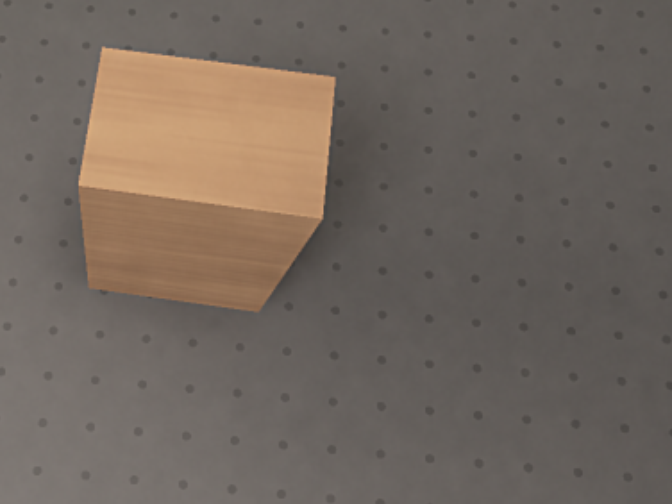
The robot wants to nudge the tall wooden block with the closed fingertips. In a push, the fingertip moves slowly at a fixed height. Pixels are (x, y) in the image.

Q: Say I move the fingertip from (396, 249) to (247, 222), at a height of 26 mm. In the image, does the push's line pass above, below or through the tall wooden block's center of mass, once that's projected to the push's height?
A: Through it

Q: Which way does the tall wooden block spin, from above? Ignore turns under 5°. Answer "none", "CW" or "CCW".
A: none
